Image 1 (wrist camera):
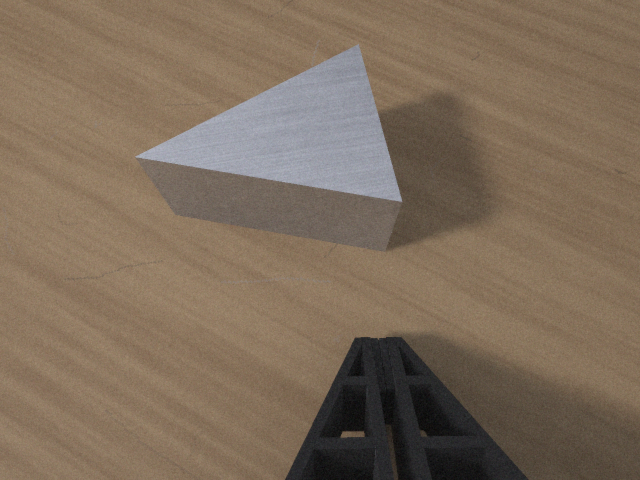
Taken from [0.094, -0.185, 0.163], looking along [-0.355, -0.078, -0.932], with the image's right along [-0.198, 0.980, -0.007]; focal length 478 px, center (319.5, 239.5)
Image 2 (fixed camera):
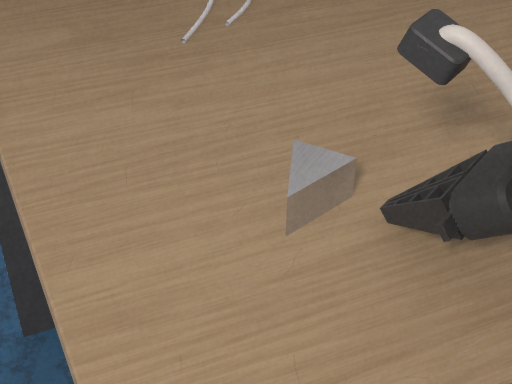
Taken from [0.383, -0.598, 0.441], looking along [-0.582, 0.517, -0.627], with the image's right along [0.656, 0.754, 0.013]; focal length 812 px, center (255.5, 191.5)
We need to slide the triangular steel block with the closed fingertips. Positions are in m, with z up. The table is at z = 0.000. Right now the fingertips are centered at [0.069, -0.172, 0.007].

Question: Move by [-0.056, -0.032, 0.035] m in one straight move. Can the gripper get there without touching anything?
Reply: No

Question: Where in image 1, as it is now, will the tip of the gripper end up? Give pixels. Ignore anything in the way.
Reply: [313, 129]
